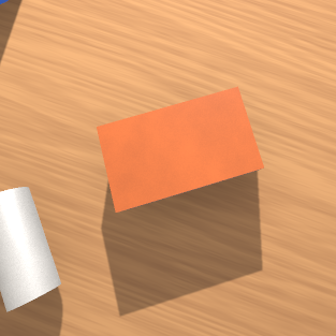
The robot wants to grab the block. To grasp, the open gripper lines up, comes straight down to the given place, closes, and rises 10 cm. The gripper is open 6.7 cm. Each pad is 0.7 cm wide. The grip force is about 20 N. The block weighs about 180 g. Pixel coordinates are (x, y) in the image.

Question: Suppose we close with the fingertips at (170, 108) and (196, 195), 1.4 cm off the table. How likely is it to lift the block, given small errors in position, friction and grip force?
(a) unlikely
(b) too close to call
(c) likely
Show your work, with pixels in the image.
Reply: Way in: clear.
The fingers overlap it by 2.2 cm from their tips.
Width at the pads: 5.7 cm
Once gripped, the pads press on it head-on.
Weight: about 180 g
Center of mass: (182, 150), 0.1 cm horizontally from the middle of where it's gripped
The pads can hold that.
Answer: c
